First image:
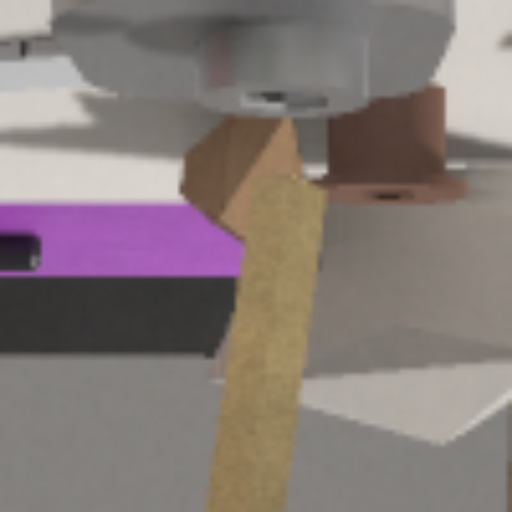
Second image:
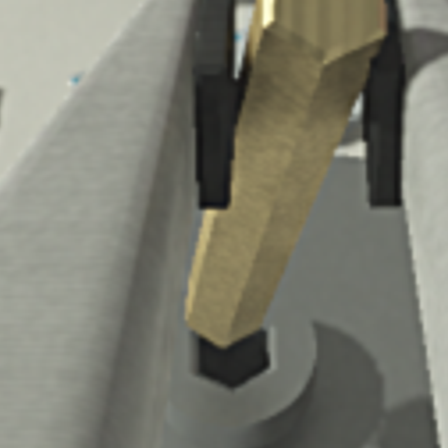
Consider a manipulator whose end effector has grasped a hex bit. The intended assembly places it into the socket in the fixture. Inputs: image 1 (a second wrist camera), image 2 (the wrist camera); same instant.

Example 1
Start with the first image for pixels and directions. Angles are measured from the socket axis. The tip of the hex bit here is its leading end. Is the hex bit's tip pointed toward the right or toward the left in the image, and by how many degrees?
Toward the right, 7°
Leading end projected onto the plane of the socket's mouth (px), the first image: [289, 100]
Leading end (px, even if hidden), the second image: [223, 307]
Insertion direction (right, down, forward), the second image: [-0.03, 0.65, 0.76]
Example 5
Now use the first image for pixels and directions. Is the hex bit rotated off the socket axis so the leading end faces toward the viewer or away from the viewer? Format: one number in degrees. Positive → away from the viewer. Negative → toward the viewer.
15
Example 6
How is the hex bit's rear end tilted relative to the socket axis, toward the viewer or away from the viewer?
Toward
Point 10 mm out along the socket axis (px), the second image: [229, 302]
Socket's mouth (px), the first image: [283, 101]
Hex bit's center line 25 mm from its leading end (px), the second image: [247, 234]
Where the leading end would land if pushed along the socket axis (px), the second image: [227, 351]
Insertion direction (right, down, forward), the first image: [0.01, -1.00, 0.00]
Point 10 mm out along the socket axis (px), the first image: [282, 193]
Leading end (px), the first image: [289, 188]
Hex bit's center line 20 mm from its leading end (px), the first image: [264, 369]
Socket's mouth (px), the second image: [233, 348]
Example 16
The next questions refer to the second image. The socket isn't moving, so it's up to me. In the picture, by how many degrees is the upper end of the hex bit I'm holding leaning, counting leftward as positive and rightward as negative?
-6°
